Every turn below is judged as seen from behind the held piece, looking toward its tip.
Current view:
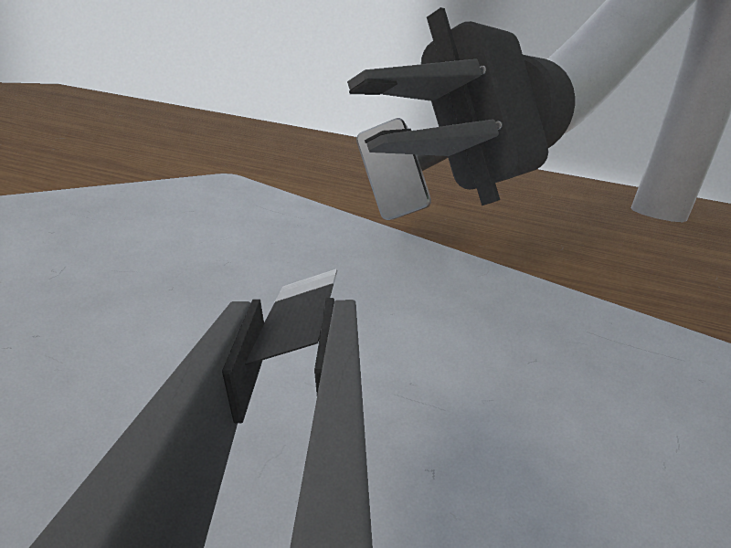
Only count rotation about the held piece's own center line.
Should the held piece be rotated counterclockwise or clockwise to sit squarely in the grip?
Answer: Clockwise
